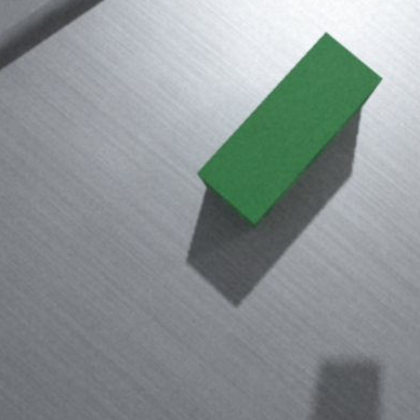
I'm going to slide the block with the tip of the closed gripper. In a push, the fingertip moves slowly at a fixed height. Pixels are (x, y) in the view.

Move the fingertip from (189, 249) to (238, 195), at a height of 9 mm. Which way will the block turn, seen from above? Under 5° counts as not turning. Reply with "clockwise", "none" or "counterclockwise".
none
